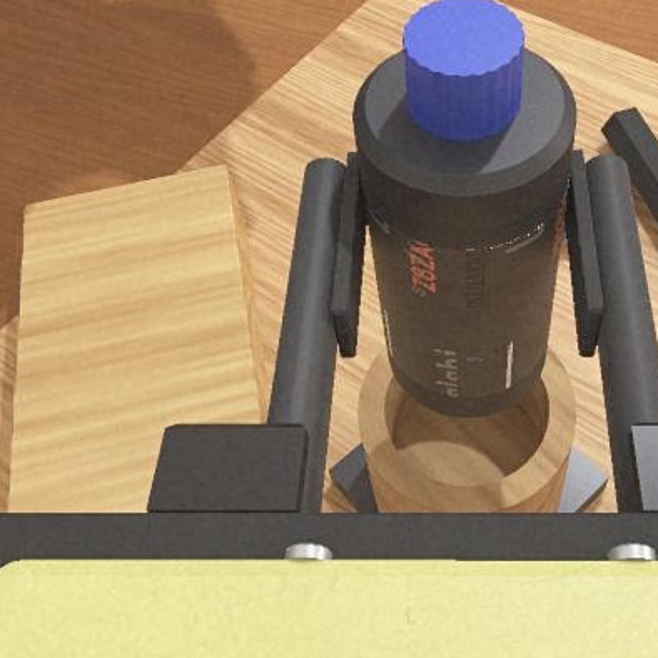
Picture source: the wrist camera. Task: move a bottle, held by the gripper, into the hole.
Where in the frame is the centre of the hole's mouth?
[466, 405]
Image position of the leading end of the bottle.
[466, 348]
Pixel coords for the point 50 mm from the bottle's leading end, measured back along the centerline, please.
[465, 192]
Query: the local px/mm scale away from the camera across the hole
3.9
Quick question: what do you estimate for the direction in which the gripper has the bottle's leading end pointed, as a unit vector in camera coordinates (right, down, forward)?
[0.03, 0.63, 0.77]
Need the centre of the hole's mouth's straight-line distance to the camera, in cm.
21.3 cm
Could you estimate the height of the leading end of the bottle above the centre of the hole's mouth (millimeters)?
32 mm
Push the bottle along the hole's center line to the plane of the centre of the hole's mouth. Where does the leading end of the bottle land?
[467, 417]
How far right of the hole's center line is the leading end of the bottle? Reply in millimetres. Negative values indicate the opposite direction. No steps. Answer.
0
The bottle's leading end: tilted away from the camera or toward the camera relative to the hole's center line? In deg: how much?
0 degrees
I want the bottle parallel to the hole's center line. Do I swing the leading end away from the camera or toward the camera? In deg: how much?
0 degrees
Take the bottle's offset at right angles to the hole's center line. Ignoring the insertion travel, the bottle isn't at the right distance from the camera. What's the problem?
It's too close to the camera.
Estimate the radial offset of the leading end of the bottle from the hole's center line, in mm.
3 mm
